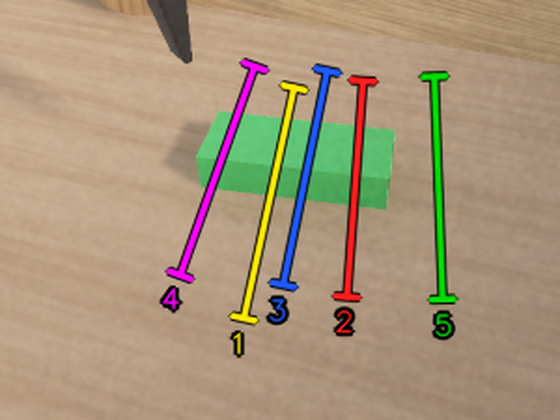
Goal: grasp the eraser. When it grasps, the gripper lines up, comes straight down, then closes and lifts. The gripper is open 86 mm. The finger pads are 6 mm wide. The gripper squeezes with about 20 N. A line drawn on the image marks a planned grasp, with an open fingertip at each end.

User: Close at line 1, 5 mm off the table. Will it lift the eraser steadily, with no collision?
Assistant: Yes
